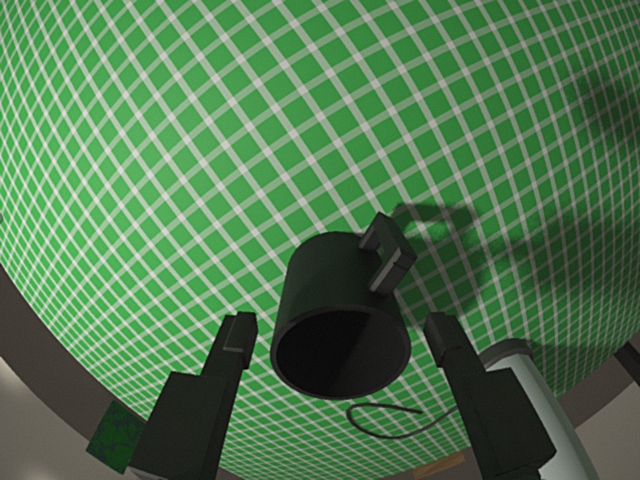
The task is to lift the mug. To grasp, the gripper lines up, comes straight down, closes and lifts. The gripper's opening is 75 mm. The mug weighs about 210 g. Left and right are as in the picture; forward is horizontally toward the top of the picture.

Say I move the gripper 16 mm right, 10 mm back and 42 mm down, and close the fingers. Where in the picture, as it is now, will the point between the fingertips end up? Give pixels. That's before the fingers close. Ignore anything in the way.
(366, 290)

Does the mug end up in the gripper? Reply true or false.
false

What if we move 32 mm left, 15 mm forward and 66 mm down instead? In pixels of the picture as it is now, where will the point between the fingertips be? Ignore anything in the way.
(285, 234)

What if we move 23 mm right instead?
(393, 323)
